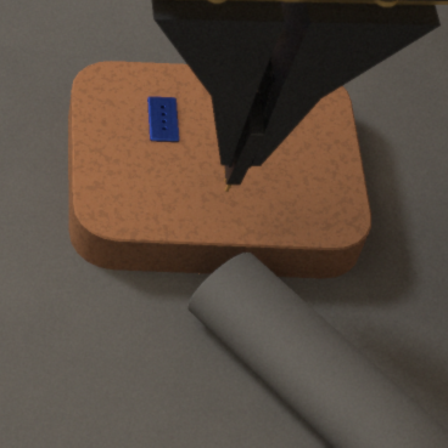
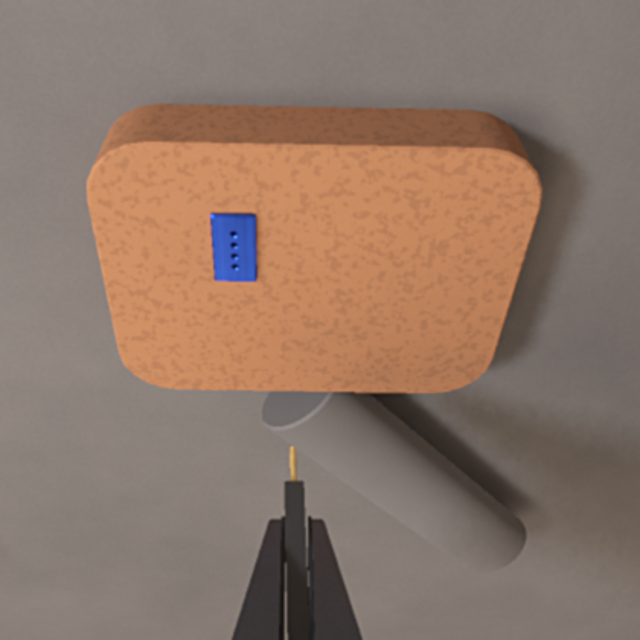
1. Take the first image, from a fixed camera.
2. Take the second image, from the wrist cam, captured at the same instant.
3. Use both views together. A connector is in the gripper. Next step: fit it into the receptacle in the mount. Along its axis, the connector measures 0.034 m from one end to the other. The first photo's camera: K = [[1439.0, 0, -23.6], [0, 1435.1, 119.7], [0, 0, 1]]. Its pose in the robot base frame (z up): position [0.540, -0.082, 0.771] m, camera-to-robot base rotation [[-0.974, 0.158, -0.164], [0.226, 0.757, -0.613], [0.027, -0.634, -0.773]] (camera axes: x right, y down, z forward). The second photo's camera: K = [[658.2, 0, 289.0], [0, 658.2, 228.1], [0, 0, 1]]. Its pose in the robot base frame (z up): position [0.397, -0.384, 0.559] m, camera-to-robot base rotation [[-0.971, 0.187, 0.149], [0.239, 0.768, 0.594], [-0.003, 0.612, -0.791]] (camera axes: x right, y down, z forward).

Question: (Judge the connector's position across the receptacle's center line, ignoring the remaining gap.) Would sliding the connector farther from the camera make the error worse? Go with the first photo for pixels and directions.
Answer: No
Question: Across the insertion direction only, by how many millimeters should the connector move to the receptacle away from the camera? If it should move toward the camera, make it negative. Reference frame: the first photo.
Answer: +30.6 mm
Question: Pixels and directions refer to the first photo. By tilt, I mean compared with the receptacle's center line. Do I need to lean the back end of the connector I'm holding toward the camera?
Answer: No.
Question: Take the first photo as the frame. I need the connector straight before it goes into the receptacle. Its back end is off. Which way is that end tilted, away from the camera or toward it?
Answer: Toward the camera.
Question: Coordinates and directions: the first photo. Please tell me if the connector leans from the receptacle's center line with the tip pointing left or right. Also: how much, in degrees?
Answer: Left, 4.5°
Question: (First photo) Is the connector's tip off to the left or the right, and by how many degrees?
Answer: The left, 4.5°
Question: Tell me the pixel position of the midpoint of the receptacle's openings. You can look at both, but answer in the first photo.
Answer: (163, 117)
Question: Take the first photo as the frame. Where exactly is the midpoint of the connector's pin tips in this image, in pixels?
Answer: (225, 176)
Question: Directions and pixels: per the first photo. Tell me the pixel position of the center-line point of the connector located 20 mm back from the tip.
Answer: (243, 140)
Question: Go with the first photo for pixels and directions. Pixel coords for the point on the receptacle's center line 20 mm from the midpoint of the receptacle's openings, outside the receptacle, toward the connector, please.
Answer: (173, 69)
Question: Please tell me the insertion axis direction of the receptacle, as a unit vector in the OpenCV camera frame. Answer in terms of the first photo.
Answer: [-0.03, 0.63, 0.77]
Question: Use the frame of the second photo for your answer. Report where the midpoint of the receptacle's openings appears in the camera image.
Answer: (234, 251)
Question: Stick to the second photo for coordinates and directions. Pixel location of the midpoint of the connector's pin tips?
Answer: (293, 455)
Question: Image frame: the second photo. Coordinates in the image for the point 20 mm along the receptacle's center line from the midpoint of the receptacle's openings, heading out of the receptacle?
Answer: (225, 332)
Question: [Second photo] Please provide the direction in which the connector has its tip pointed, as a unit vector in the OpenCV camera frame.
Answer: [-0.02, -0.76, 0.65]
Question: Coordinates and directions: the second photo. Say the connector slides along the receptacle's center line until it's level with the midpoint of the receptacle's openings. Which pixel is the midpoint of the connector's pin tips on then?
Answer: (293, 376)
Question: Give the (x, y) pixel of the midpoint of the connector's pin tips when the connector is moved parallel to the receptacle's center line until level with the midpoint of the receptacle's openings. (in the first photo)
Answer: (214, 220)
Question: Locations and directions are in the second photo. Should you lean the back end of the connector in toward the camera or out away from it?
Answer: toward
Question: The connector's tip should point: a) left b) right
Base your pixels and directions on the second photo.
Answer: b
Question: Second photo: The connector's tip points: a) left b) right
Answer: a
